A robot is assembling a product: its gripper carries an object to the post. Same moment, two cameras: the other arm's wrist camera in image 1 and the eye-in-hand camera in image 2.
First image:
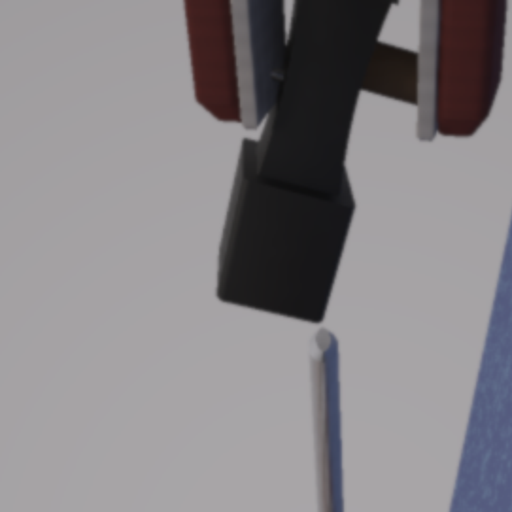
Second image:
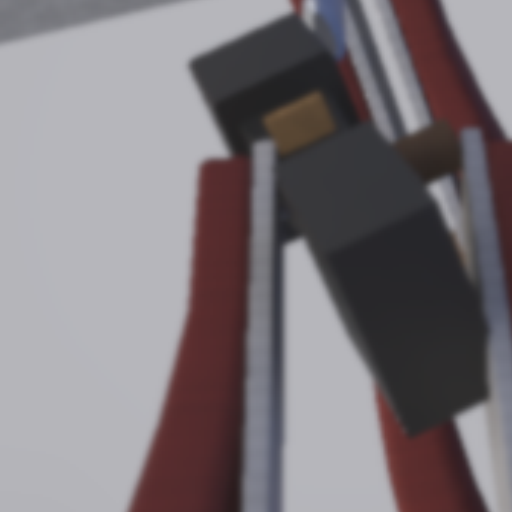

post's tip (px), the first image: [323, 339]
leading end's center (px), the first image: [268, 286]
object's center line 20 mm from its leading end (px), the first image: [322, 68]
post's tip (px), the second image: [324, 35]
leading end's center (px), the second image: [272, 104]
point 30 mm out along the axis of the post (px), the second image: [323, 238]
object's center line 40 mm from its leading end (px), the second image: [414, 310]
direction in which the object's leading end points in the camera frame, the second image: [-0.26, -0.37, 0.89]
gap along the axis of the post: 7 mm
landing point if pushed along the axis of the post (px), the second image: [274, 64]
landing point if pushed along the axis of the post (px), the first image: [273, 347]

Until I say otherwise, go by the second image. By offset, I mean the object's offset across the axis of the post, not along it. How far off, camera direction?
3 mm too far from the camera.

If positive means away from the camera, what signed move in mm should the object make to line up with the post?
-3 mm

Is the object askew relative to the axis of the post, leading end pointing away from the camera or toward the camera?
away

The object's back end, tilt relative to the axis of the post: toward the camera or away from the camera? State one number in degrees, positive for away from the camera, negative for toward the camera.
-12

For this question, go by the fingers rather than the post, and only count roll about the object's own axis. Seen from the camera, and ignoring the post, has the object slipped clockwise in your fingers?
No

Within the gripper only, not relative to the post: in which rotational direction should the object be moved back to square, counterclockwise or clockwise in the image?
Clockwise

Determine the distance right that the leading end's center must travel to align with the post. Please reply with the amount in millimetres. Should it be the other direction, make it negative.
4
